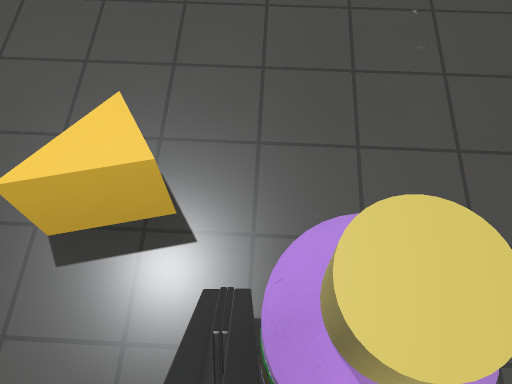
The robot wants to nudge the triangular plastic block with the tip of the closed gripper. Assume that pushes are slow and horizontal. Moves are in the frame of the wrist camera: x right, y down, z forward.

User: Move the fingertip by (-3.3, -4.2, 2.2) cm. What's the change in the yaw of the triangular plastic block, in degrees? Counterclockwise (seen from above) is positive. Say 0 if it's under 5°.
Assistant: 28
